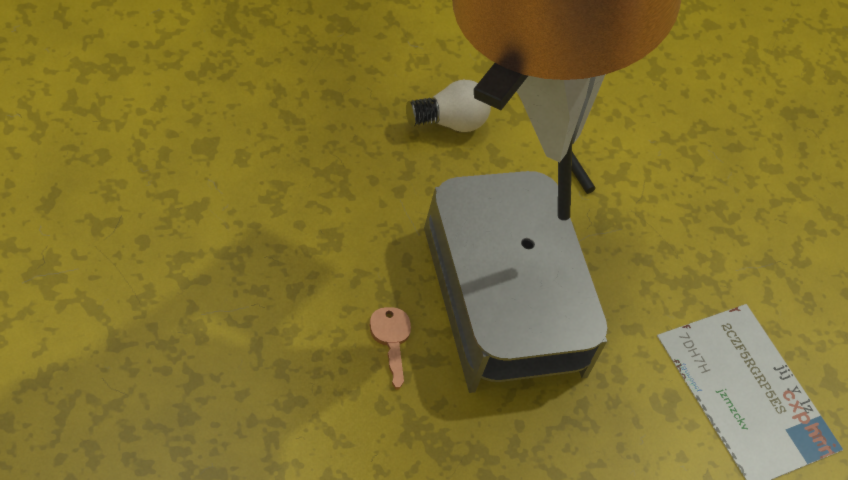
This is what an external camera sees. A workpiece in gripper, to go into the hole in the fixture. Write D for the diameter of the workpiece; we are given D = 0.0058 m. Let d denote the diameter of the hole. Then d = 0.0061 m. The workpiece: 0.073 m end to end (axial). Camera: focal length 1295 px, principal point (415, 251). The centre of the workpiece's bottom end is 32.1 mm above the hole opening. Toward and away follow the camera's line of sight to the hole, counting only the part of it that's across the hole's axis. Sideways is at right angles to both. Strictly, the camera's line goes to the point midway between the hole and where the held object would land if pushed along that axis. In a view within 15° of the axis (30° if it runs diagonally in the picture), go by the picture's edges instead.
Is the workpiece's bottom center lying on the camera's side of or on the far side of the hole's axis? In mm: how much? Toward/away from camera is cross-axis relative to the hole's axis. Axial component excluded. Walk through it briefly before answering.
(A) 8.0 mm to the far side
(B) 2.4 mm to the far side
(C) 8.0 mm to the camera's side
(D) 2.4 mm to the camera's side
Bottom at (564, 215), hole at (527, 243)
Gap along the axis ≈ 32.1 mm
Pushed straight in, it lands at (546, 255)
Its miss has a component of 4.0 px towards the camera
Scale that way ≈ 1.7 px/mm
Offset = 4.0 / 1.7 = 2.4 mm
Answer: D
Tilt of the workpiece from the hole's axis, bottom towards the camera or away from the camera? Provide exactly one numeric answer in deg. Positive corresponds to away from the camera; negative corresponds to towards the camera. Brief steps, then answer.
Bottom at (564, 215)
30 mm back along its center line: (564, 174)
If it were straight, that would be at (581, 174)
The difference has a component of 5.4 px towards the camera
At about 1.77 px/mm, that's 5.4 / 1.77 = 3.1 mm
Its upper end leans asin(3.1 / 30) = 6° that way, so its bottom points away from the camera
Answer: +6
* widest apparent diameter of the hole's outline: 13 px
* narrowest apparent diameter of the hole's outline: 10 px
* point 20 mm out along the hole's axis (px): (537, 218)
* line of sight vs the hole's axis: 38 deg
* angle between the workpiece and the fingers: 0 deg
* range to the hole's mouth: 60.9 cm
